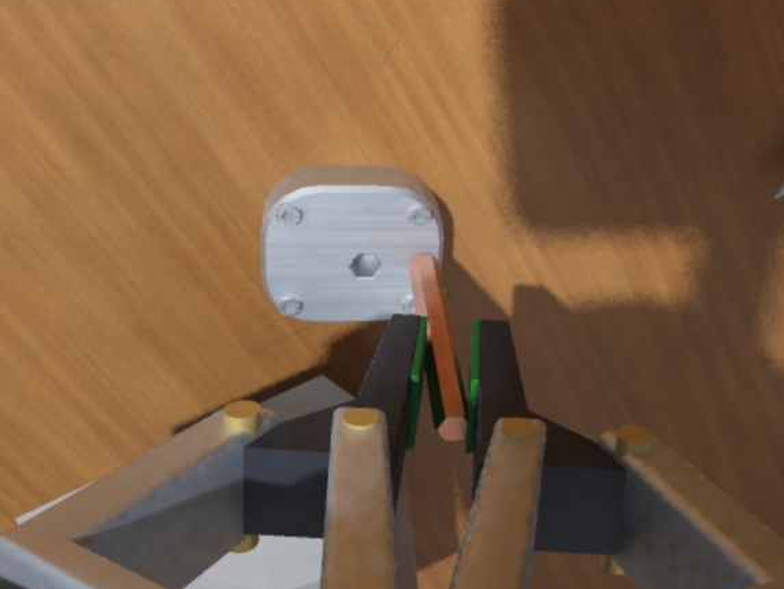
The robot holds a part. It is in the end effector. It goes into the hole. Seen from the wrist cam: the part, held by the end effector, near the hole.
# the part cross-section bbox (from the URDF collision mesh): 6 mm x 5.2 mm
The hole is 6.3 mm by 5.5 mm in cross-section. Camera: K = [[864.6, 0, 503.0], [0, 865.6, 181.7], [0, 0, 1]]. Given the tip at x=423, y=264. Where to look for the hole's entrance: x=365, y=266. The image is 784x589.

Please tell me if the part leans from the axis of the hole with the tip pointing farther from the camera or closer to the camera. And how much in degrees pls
0 deg
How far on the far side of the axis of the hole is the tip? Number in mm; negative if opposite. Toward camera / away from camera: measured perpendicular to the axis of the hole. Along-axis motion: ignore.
1.4
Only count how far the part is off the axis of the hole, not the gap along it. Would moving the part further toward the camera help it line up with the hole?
Yes
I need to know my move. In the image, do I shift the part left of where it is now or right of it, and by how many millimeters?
Left of it, 11.5 mm
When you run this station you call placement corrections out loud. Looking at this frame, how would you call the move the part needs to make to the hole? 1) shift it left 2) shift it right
1
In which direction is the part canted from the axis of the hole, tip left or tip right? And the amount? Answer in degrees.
0 deg
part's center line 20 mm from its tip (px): x=433, y=321
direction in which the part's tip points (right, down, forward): [-0.18, -0.44, 0.88]
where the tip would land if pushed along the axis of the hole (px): x=422, y=264
